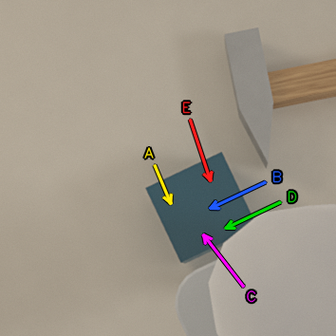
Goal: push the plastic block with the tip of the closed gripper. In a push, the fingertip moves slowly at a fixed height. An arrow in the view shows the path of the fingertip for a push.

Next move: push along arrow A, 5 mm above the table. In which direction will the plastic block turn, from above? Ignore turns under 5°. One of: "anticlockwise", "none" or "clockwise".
anticlockwise

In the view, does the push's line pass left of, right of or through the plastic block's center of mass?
Left of it

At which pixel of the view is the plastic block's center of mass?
(202, 210)

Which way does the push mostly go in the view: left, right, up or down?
down

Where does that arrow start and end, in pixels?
From (154, 165) to (170, 203)
